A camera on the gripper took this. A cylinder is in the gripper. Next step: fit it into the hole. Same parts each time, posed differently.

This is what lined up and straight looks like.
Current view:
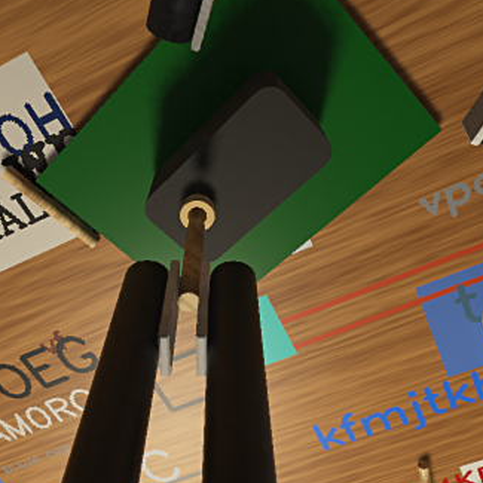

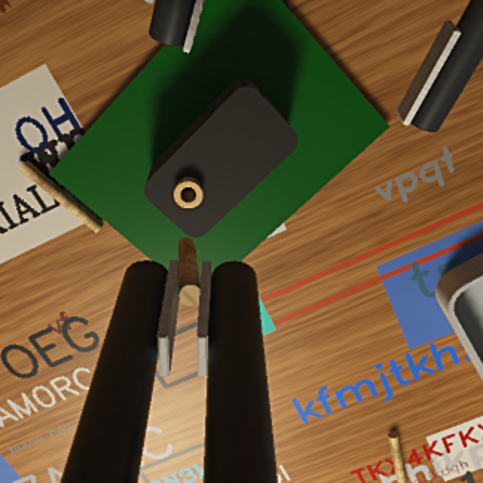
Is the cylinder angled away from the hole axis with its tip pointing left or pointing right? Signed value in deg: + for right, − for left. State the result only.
-2.4
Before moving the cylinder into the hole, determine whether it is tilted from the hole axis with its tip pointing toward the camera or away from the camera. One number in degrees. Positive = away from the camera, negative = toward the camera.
+7.3
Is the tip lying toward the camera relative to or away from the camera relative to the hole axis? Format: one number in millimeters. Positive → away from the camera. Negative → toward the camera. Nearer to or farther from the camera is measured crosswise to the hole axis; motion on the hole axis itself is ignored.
+2
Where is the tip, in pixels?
[186, 245]
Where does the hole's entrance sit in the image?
[188, 194]
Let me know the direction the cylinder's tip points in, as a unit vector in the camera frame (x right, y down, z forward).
[-0.09, -0.30, 0.95]

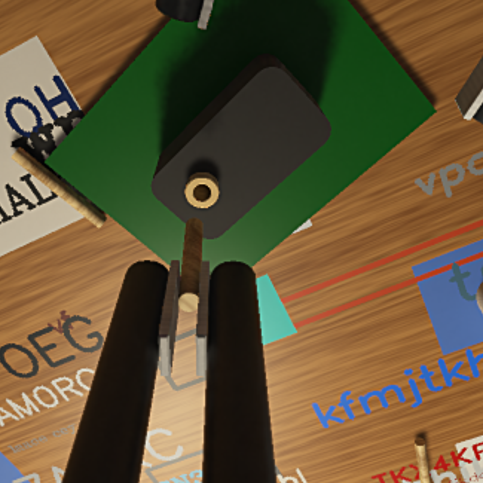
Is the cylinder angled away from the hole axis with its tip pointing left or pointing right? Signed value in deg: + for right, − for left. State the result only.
-0.6
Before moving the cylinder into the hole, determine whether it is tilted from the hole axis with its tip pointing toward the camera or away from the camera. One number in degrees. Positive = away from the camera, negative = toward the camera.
-0.2
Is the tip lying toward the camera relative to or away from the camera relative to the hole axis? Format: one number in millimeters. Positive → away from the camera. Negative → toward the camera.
+4
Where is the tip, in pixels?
[194, 225]
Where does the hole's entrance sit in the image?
[202, 192]
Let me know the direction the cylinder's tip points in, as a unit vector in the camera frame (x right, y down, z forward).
[-0.02, -0.48, 0.88]

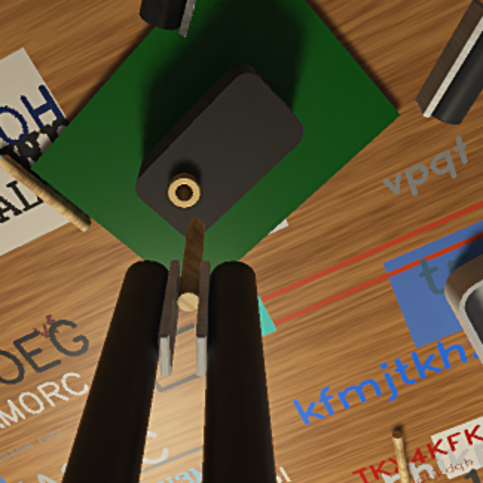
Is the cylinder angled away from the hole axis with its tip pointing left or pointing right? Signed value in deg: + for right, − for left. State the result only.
+3.2
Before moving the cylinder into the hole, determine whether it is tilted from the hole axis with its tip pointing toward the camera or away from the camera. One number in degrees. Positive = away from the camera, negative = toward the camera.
-2.1
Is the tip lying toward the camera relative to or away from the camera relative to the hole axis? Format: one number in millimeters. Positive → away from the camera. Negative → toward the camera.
+1
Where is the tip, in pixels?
[196, 226]
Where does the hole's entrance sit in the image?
[184, 192]
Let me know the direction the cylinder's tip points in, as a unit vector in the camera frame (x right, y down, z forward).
[0.00, -0.48, 0.88]

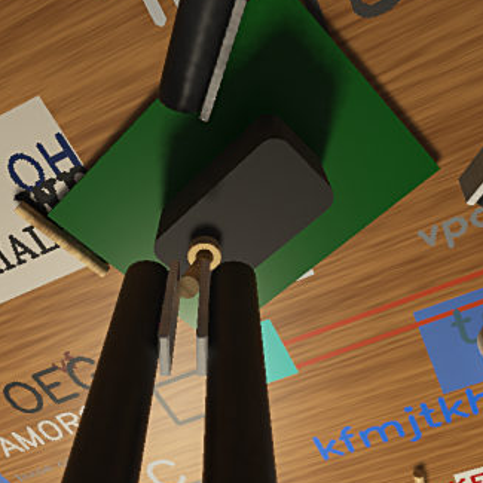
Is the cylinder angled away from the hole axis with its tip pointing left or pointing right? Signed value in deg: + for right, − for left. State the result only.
+3.7
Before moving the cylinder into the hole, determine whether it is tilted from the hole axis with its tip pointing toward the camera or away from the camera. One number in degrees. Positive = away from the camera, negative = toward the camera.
+25.2
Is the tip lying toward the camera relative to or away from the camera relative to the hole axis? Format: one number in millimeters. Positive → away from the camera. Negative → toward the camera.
-3
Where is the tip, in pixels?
[200, 266]
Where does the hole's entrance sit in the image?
[204, 257]
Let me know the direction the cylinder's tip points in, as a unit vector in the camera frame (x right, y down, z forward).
[0.03, -0.09, 1.00]

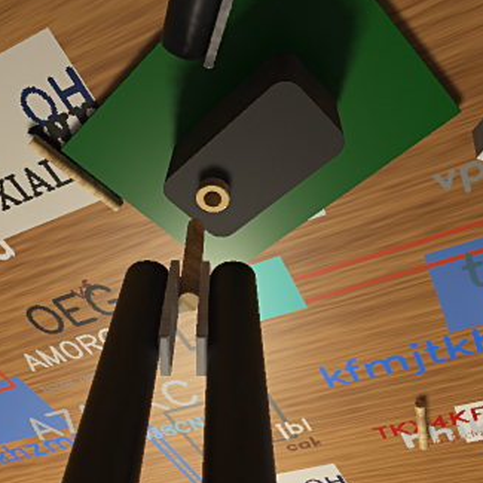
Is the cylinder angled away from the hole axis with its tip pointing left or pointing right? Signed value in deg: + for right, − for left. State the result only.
-1.8
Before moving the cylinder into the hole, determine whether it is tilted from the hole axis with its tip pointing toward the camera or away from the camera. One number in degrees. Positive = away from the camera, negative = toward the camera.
+11.4
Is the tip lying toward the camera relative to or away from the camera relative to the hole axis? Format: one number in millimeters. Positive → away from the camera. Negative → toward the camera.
-2
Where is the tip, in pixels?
[196, 226]
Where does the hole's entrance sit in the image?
[212, 199]
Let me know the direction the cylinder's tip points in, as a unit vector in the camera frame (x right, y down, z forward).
[0.00, -0.48, 0.88]

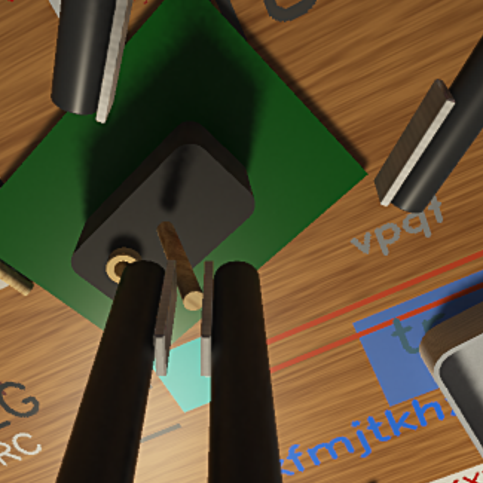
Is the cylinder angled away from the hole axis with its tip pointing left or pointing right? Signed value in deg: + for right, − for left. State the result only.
-11.3
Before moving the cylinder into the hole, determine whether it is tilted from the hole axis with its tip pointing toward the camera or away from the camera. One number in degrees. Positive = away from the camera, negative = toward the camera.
+3.1
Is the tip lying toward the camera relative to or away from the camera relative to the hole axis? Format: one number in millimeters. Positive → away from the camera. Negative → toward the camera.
-18
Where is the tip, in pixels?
[165, 229]
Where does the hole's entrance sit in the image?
[123, 269]
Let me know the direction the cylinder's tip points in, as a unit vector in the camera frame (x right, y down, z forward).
[-0.26, -0.45, 0.86]

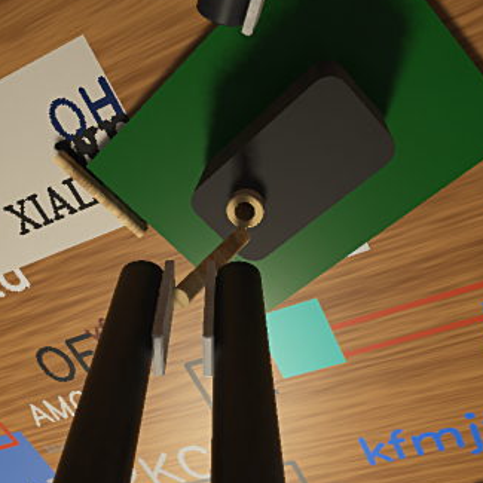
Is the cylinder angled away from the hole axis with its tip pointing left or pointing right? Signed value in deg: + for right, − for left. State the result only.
+16.1
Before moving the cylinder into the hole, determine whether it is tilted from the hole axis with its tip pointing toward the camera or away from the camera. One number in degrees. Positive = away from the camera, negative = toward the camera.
+1.0
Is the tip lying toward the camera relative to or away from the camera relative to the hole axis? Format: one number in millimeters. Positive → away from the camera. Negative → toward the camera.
+7
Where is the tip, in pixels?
[242, 234]
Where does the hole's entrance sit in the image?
[244, 211]
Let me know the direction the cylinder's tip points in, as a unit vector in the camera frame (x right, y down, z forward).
[0.39, -0.39, 0.83]
